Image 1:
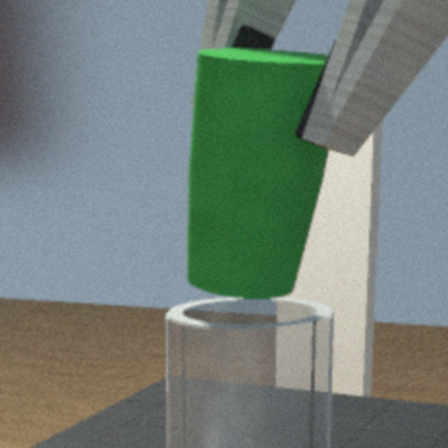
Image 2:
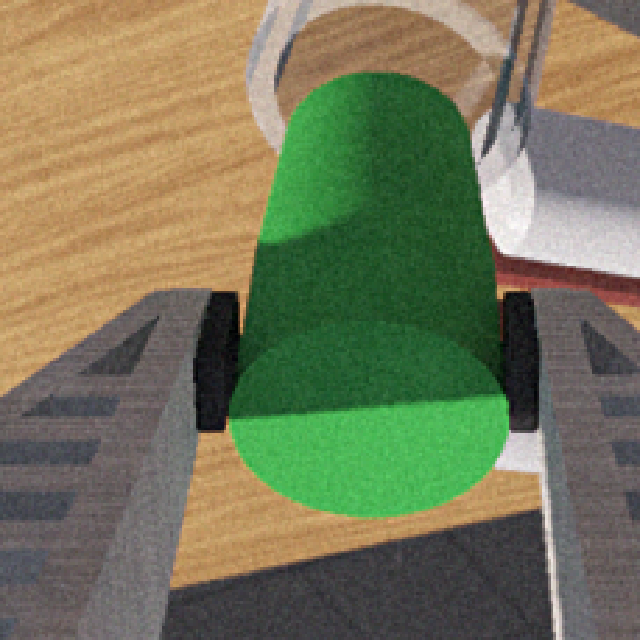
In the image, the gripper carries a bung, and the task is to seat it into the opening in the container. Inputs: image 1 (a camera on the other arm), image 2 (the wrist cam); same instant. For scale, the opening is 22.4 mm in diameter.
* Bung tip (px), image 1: [240, 282]
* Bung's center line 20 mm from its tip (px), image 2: [373, 287]
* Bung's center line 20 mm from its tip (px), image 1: [256, 164]
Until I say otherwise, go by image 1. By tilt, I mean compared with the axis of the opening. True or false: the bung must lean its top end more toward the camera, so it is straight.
False
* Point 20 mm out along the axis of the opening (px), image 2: [345, 238]
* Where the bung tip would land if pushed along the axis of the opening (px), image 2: [387, 115]
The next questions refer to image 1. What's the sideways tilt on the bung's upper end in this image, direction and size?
Right, 7°
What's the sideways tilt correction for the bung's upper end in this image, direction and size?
Left, 7°
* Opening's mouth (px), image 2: [387, 101]
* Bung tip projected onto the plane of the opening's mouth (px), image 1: [239, 312]
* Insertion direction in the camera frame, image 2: [0.17, -0.70, 0.69]
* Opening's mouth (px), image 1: [248, 311]
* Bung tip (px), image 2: [378, 148]
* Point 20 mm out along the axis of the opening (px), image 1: [249, 193]
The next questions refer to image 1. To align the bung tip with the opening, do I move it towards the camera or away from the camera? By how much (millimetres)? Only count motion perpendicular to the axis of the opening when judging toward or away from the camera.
1.0 mm away
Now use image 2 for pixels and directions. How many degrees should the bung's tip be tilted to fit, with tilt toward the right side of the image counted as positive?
9°
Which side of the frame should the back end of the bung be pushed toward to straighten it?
Left
